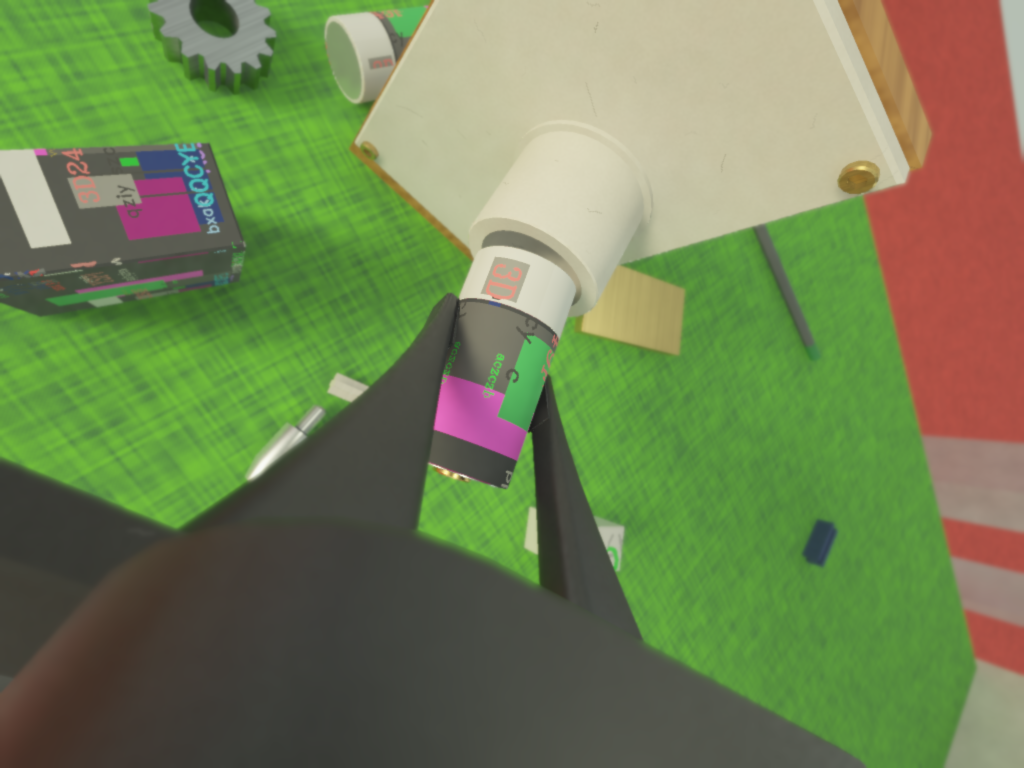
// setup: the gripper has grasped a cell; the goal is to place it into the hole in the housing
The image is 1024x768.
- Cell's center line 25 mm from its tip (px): [490, 368]
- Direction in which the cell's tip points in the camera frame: [0.33, -0.92, 0.20]
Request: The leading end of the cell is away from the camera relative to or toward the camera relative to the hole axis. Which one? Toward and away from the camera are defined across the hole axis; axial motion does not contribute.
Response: Toward
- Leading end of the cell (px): [525, 275]
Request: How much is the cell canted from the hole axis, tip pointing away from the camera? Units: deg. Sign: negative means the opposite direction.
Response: -5
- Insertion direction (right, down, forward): [0.47, -0.83, 0.30]
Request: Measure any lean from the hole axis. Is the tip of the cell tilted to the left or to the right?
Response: The tip is tilted to the left.
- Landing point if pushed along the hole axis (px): [533, 262]
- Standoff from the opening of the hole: 4.1 mm
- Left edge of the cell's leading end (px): [476, 254]
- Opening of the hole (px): [530, 272]
